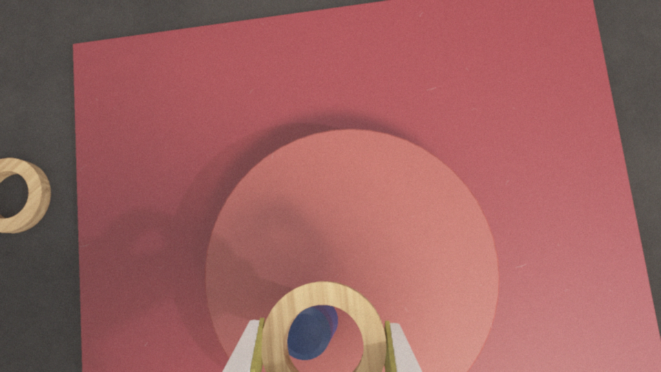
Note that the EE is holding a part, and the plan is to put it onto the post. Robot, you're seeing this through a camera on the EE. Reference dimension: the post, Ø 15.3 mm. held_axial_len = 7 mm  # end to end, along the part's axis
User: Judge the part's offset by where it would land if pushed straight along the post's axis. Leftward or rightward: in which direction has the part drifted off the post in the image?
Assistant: Rightward

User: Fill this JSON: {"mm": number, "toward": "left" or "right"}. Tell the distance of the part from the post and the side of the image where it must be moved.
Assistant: {"mm": 7.1, "toward": "left"}

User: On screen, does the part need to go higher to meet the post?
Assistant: Yes

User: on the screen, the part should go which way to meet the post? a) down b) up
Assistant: b

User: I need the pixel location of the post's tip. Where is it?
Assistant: (303, 333)

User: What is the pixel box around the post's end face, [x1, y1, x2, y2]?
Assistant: [284, 313, 323, 354]

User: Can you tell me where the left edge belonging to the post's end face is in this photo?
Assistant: (284, 333)

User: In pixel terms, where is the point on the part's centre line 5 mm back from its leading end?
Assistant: (323, 345)

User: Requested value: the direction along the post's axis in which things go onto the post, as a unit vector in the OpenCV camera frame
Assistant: [0.08, 0.15, 0.99]

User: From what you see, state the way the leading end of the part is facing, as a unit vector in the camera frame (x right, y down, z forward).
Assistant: [0.09, 0.15, 0.99]

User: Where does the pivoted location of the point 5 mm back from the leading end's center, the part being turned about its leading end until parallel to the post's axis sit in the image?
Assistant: (323, 345)

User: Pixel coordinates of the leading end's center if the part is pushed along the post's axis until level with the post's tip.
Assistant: (328, 337)
